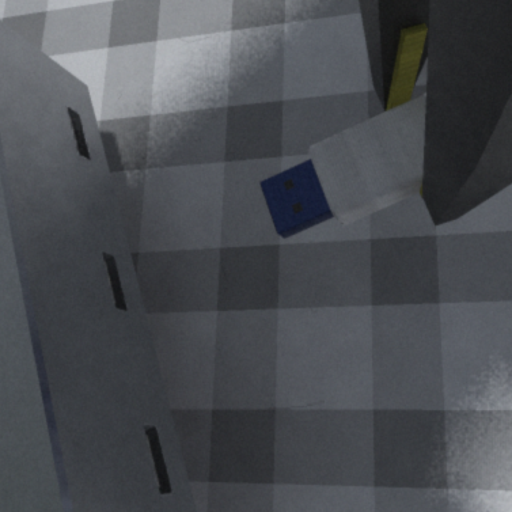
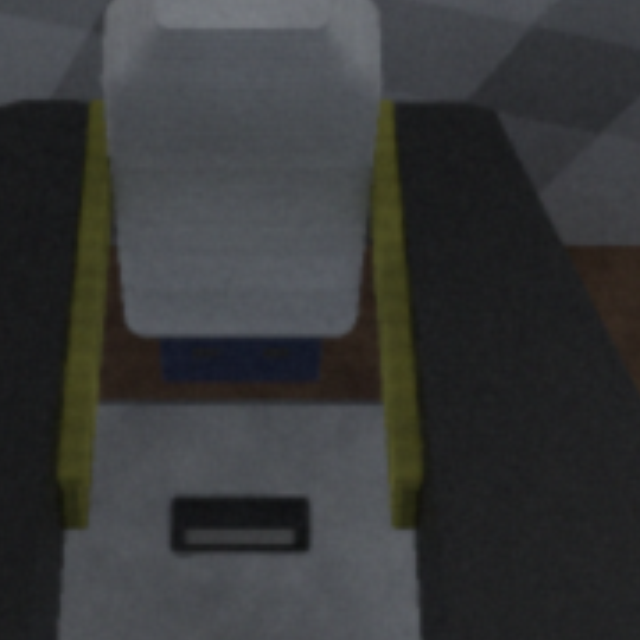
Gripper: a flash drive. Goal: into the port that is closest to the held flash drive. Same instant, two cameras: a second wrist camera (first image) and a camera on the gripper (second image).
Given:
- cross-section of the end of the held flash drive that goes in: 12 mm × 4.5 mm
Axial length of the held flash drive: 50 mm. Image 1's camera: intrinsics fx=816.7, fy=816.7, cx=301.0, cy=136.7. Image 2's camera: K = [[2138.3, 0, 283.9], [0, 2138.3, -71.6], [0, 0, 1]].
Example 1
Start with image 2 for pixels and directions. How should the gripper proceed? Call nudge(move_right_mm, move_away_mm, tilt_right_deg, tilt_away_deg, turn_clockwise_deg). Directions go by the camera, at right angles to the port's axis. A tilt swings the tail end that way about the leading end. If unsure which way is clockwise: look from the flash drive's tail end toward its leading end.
nudge(0.0, 0.0, 0, 0, 0)
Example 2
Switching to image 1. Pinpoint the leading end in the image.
(271,210)
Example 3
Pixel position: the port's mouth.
(114,281)
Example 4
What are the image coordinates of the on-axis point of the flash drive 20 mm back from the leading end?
(361,170)
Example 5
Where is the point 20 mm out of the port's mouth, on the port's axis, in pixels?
(198,243)
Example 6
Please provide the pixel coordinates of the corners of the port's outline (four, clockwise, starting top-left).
(101,250), (114,256), (127,311), (114,307)
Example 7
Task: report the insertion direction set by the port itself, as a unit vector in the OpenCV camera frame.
[-0.90, 0.41, 0.14]
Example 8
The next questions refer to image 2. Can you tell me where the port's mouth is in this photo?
(240,524)
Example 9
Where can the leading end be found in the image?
(240,356)
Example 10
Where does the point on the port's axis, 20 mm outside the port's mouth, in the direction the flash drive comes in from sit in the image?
(240,439)
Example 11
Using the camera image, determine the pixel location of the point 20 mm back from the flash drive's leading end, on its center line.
(241,236)
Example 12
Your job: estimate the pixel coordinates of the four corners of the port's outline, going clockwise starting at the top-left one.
(170,495), (310,495), (311,552), (168,552)
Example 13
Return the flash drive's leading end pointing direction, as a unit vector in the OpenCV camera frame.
[-0.02, 0.58, 0.82]
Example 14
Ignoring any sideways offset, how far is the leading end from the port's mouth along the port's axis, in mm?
36.7 mm
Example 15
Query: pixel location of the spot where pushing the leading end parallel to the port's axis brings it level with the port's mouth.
(240,524)
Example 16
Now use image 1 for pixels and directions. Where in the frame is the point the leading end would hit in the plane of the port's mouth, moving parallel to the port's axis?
(114,281)
